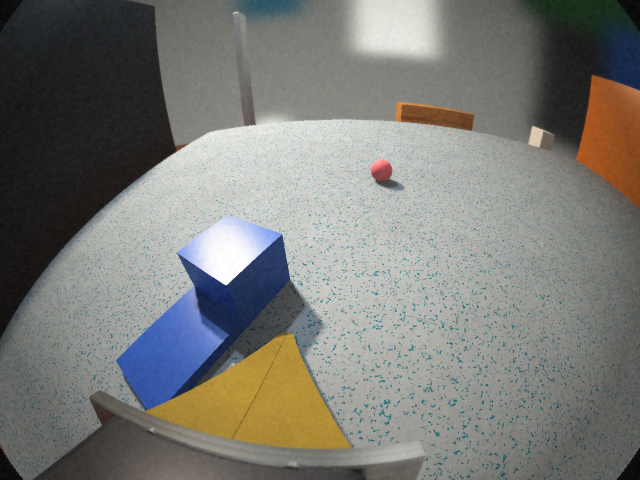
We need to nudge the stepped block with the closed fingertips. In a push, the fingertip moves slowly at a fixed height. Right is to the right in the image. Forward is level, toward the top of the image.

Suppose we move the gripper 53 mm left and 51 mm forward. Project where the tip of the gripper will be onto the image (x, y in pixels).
(226, 274)

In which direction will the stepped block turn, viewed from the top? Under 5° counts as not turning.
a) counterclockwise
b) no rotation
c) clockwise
a

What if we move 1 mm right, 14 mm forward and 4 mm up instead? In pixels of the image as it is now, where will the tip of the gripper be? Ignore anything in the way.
(289, 313)

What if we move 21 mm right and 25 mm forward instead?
(324, 302)

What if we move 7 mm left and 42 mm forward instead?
(283, 283)

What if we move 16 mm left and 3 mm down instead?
(261, 338)
